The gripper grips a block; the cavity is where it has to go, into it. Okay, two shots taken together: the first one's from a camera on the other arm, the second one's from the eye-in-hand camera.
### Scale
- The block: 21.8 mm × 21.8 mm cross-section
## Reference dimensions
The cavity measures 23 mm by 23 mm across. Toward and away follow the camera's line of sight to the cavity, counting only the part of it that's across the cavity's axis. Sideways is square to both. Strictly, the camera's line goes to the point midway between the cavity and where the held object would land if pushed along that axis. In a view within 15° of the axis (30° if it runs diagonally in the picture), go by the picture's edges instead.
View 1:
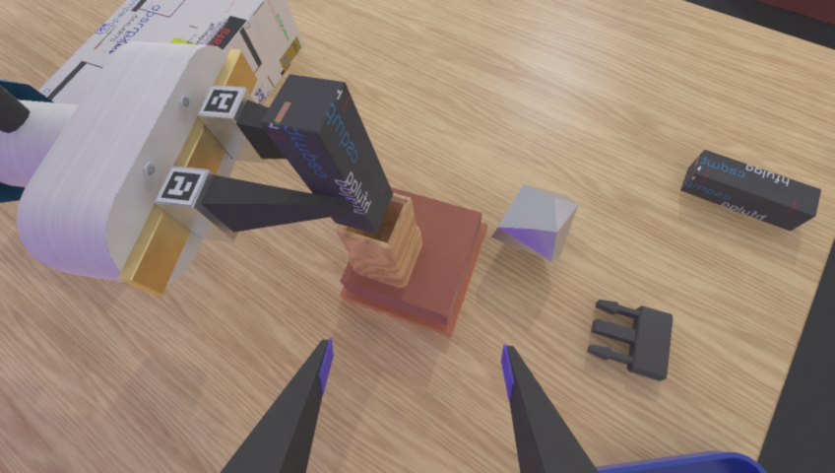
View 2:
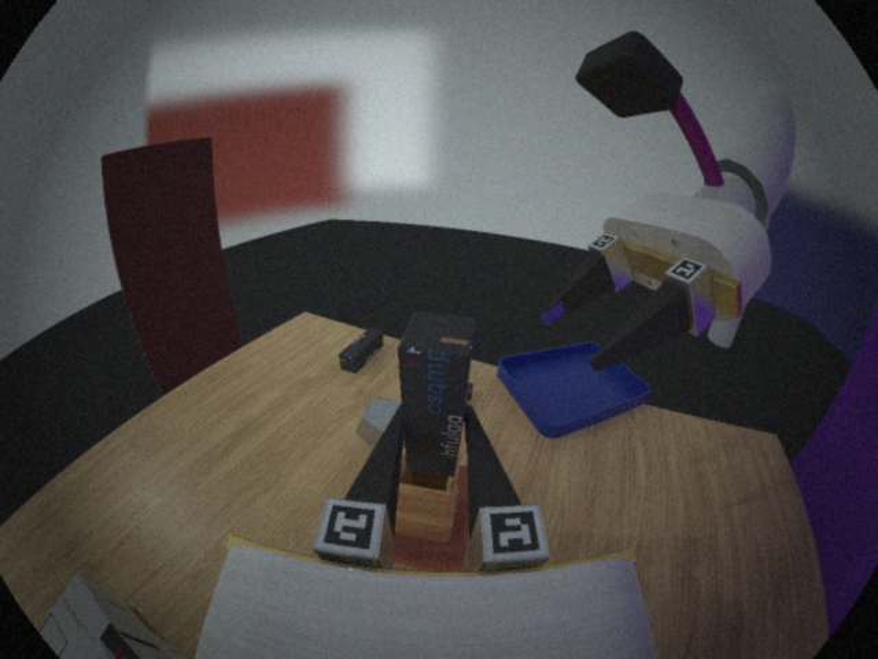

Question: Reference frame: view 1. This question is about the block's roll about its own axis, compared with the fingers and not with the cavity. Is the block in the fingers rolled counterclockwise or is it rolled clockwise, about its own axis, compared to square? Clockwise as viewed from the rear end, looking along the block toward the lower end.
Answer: Clockwise

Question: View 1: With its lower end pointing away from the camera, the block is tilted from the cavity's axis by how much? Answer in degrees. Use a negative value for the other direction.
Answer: -3

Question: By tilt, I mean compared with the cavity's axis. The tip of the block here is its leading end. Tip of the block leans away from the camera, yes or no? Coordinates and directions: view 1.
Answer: No

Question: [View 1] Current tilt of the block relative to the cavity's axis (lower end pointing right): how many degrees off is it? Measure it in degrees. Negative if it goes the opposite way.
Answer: 5

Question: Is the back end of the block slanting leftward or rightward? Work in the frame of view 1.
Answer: It slants leftward.

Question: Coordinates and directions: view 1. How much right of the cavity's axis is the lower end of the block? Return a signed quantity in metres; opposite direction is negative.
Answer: -0.0033

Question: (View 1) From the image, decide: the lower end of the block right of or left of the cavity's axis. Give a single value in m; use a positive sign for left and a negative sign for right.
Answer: 0.0033

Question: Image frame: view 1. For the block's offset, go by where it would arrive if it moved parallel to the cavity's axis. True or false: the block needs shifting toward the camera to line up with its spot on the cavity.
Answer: False

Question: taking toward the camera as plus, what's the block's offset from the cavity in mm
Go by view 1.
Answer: +2.0 mm
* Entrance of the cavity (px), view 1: [374, 215]
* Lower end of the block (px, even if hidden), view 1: [364, 209]
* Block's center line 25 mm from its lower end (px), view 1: [347, 180]
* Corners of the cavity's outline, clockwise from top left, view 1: [362, 190], [403, 202], [386, 241], [344, 228]
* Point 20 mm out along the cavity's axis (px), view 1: [367, 195]
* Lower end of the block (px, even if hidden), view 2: [434, 455]
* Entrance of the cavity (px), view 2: [427, 467]
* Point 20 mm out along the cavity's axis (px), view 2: [427, 442]
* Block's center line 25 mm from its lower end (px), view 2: [436, 423]
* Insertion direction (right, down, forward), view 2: [-0.03, 0.88, 0.47]
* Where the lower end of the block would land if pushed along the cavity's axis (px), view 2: [434, 470]
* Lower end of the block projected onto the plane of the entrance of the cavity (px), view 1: [369, 220]

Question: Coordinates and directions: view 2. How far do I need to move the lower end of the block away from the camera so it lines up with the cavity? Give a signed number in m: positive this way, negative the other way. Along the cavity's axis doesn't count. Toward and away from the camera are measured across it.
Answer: 0.0018

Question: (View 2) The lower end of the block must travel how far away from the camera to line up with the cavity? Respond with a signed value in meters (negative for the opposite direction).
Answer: 0.0018
